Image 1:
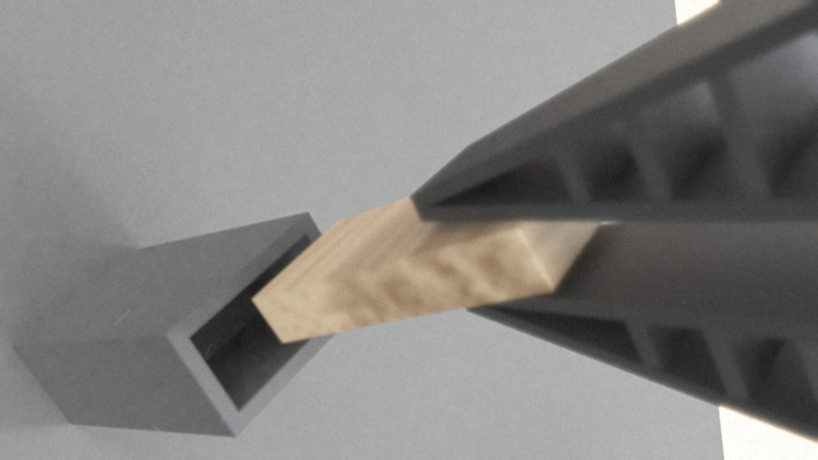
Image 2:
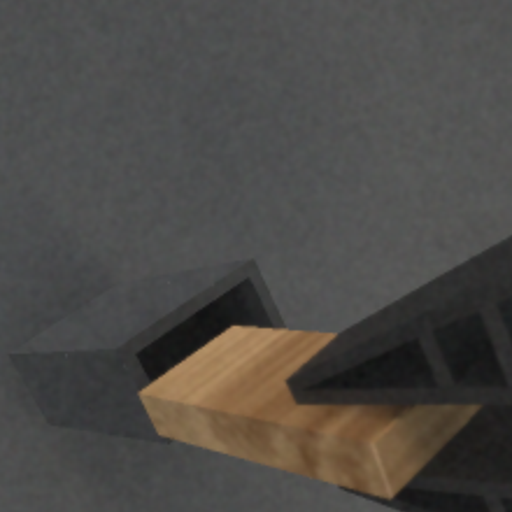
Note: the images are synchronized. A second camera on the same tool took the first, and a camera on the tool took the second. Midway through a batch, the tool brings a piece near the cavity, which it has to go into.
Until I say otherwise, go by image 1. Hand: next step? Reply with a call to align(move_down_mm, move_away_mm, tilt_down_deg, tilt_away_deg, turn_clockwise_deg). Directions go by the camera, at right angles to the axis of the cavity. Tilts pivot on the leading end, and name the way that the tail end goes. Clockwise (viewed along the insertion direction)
align(4.6, -4.6, 5, 2, 0)
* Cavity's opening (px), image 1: (274, 318)
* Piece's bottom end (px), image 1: (310, 279)
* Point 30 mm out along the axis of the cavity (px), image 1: (443, 303)
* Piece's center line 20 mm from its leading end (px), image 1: (411, 251)
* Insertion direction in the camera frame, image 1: [-0.71, 0.12, 0.69]
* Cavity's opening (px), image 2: (212, 347)
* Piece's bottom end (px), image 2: (195, 378)
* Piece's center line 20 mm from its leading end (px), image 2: (286, 394)
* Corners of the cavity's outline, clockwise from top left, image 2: (135, 353), (249, 276), (280, 342), (173, 423)
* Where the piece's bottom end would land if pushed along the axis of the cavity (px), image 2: (186, 378)
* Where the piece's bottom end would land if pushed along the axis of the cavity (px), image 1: (298, 281)
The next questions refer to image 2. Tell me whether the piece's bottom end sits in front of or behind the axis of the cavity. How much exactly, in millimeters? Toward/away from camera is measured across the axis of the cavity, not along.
In front, 5 mm
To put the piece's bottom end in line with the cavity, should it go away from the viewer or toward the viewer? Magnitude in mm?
Away, 5 mm
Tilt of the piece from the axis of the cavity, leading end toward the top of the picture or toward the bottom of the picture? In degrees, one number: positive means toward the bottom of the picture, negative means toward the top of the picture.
-5
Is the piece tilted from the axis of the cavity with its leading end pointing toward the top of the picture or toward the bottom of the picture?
Up
